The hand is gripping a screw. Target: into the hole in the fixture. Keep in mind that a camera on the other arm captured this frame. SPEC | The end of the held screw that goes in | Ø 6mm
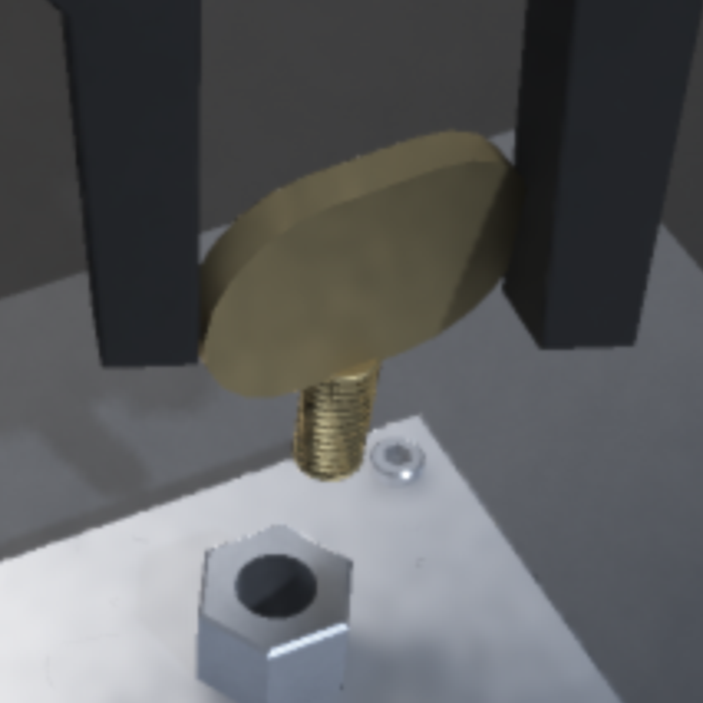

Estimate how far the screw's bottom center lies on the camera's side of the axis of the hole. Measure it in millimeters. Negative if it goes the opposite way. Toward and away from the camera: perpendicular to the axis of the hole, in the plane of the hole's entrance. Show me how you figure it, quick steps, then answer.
Bottom at (327, 455), hole at (275, 586)
Gap along the axis ≈ 7.7 mm
Pushed straight in, it lands at (322, 517)
Its miss has a component of 71.6 px away from the camera
Scale that way ≈ 9.25 px/mm
Offset = 71.6 / 9.25 = 7.7 mm
Answer: -7.7
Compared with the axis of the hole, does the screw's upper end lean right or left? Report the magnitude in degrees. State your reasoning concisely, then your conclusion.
Bottom at (327, 455)
30 mm back along its center line: (371, 181)
If it were straight, that would be at (351, 166)
The difference has a component of 20.7 px right
At about 14.4 px/mm, that's 20.7 / 14.4 = 1.4 mm
Its upper end leans asin(1.4 / 30) = 3° that way, so its bottom points left
Answer: right, 3°
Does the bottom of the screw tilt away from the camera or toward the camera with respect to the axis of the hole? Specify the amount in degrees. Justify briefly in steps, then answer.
Bottom at (327, 455)
30 mm back along its center line: (371, 181)
If it were straight, that would be at (351, 166)
The difference has a component of 12.9 px toward the camera
At about 9.69 px/mm, that's 12.9 / 9.69 = 1.3 mm
Its upper end leans asin(1.3 / 30) = 2° that way, so its bottom points away from the camera
Answer: away, 2°
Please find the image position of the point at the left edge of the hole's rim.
(234, 583)
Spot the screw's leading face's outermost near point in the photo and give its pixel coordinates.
(325, 483)
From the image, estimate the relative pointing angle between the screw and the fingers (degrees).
27°
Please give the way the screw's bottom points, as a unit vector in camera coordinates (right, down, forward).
[0.00, 0.52, 0.86]
